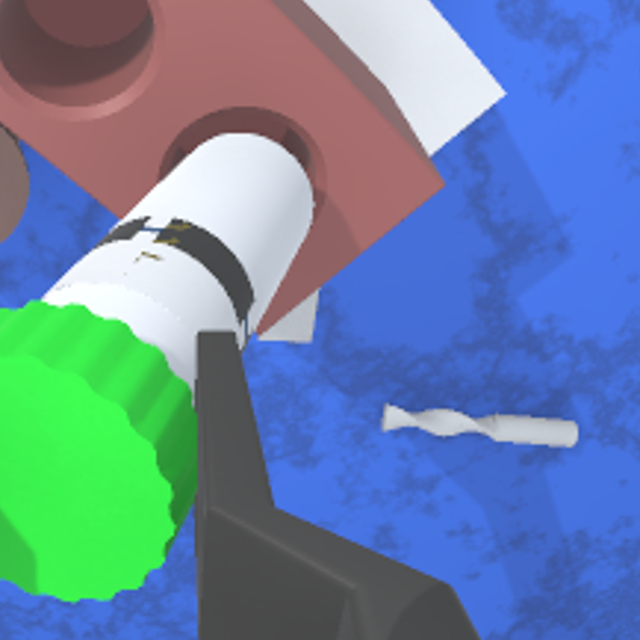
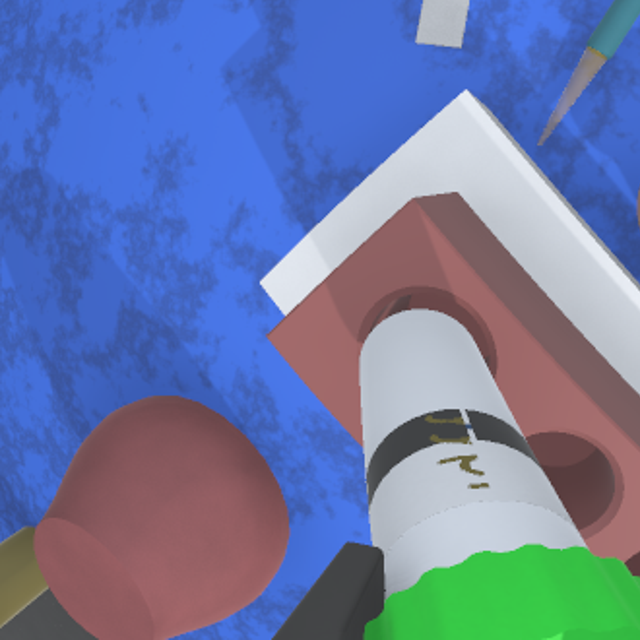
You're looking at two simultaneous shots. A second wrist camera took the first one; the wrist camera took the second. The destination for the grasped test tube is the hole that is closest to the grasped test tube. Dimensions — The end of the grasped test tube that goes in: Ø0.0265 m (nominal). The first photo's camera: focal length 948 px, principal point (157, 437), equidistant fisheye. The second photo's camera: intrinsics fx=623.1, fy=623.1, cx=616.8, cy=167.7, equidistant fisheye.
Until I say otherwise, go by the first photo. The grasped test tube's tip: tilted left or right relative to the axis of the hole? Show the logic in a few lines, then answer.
Tip at (245, 198)
50 mm back along its center line: (158, 313)
If it were straight, that would be at (272, 352)
The difference has a component of 104.6 px left
At about 6.95 px/mm, that's 104.6 / 6.95 = 15.1 mm
Its tail end leans asin(15.1 / 50) = 18° that way, so its tip points right
Answer: right
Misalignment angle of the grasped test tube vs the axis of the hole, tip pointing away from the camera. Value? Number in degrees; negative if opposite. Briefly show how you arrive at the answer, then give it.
Tip at (245, 198)
50 mm back along its center line: (158, 313)
If it were straight, that would be at (272, 352)
The difference has a component of 46.3 px toward the camera
At about 5.78 px/mm, that's 46.3 / 5.78 = 8.0 mm
Its tail end leans asin(8.0 / 50) = 9° that way, so its tip points away from the camera
Answer: 9
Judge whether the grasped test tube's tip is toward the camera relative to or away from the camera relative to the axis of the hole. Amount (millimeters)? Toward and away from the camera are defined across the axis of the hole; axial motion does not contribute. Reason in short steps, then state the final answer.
The first photo: tip at (245, 198), hole at (243, 185)
The second photo: tip at (419, 364), hole at (425, 357)
Let g be the gap along the axis, d the offset away from the first photo's camera, and s the offset to the right in the first photo
s ≈ 0.0 mm
In the first photo it looks 2.5 mm out along the axis: 0.43 g + 0.9 d = 2.5
In the second photo it looks 2.0 mm out along the axis: 0.36 g - 0.66 d + 0.66 s = 2.0
Solving: g = 5.7 mm, d = 0.1 mm
Answer: away, 0.1 mm
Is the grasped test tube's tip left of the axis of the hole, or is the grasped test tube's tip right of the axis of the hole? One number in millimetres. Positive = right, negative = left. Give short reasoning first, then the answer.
Tip at (245, 198), hole at (243, 185)
Gap along the axis ≈ 5.7 mm
Pushed straight in, it lands at (243, 186)
Its miss has a component of 0.0 px left
Scale that way ≈ 5.17 px/mm
Offset = 0.0 / 5.17 = 0.0 mm
Answer: 0.0
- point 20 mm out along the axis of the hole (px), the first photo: (251, 234)
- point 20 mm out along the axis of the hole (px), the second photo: (403, 385)
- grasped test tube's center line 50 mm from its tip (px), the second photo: (457, 499)
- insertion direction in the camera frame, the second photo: [-0.08, 0.01, 1.00]
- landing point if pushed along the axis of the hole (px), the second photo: (425, 357)
